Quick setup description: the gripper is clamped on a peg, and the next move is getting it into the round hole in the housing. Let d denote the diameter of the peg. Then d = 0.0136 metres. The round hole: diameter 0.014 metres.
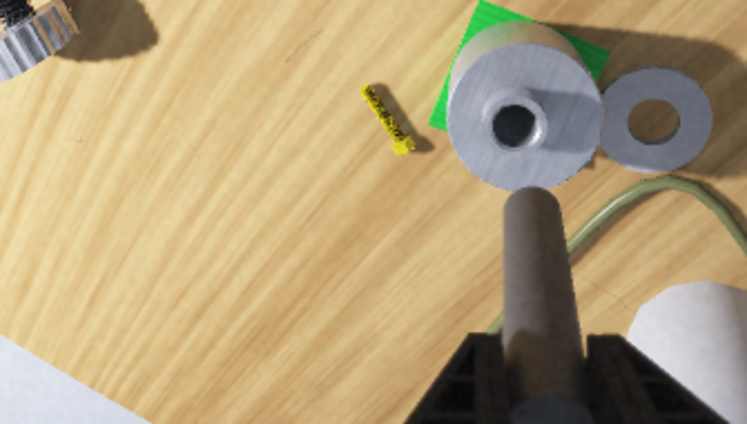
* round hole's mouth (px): (515, 127)
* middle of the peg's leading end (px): (531, 213)
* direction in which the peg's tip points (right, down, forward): [0.03, -0.53, 0.85]
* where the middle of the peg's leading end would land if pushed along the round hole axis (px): (516, 124)
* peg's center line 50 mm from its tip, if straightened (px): (549, 319)

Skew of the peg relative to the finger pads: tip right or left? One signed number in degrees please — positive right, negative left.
1

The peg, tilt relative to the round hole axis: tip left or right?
right

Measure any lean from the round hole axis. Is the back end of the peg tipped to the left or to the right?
left
